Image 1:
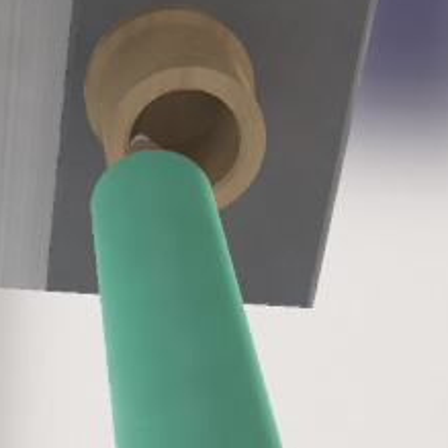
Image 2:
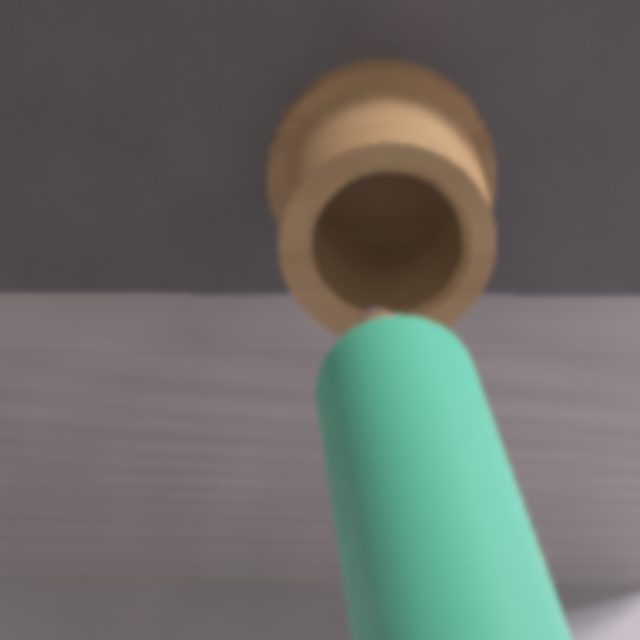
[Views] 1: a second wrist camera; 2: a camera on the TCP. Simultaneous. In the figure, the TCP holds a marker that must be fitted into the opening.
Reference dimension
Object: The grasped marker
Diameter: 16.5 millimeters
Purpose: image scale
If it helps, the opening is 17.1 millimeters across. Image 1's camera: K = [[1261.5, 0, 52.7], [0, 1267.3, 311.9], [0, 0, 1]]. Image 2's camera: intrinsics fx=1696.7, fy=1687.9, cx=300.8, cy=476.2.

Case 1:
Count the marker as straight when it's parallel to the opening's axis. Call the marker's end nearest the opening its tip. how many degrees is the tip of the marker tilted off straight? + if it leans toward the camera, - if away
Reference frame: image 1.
+4°

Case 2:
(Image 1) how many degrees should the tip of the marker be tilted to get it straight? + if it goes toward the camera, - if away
-4°

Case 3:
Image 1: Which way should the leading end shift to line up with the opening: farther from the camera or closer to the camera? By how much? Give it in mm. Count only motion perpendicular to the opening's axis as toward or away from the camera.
farther, 4 mm

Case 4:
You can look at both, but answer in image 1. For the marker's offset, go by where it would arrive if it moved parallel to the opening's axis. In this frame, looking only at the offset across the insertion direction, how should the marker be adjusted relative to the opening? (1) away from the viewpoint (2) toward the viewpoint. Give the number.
1

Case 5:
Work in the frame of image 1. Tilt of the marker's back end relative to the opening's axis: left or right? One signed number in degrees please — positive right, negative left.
-1
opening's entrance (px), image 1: [185, 145]
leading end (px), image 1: [139, 139]
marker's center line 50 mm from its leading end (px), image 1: [174, 327]
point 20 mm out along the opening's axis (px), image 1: [202, 199]
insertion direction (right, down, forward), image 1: [-0.02, -0.49, 0.87]
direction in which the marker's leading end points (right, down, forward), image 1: [-0.02, -0.55, 0.84]
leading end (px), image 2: [376, 313]
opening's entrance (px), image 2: [387, 246]
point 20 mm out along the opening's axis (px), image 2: [393, 316]
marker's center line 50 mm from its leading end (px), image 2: [431, 532]
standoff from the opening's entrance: 2 mm
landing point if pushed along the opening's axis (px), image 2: [375, 306]
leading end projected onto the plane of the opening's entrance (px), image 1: [138, 134]

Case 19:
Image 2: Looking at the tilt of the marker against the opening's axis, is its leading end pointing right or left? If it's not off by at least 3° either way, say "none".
left
